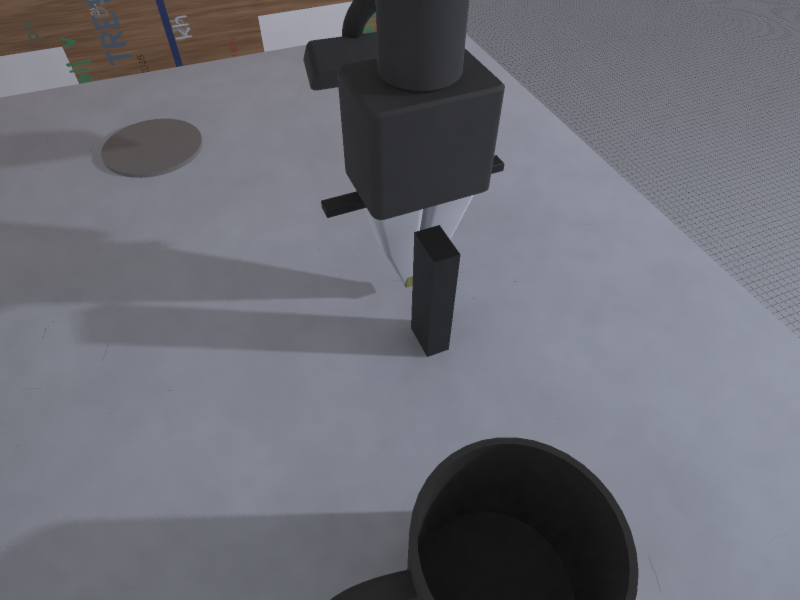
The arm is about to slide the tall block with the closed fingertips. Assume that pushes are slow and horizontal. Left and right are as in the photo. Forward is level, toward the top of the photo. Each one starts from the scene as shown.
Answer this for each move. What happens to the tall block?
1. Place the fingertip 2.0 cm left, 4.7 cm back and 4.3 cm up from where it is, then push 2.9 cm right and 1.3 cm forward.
It starts to tip over.
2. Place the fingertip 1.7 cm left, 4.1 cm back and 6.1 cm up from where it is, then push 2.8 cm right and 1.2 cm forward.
It starts to tip over.
